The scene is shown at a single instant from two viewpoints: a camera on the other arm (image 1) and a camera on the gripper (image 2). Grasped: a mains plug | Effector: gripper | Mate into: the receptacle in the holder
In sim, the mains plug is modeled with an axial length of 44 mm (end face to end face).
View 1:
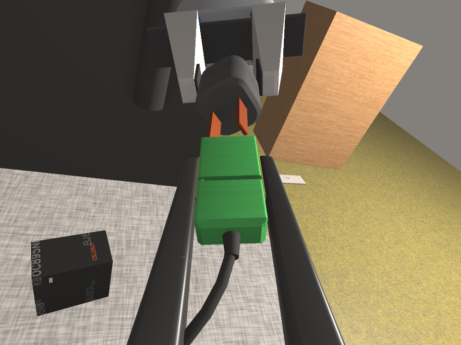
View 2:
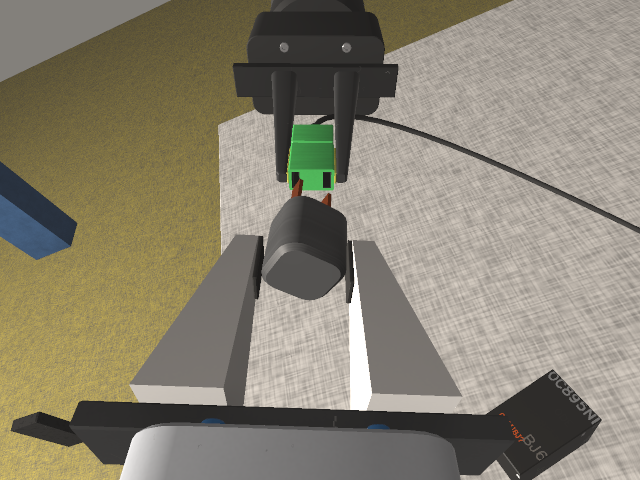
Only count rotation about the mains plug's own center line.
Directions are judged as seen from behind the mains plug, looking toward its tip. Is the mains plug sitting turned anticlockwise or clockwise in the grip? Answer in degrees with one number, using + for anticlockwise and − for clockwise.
-27.2
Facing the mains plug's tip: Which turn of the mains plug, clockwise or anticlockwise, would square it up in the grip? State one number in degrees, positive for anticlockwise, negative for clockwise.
-27.2
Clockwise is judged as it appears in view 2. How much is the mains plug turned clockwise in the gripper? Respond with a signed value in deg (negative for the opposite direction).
27.2
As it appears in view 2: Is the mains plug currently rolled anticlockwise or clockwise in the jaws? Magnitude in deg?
Clockwise, 27.2°
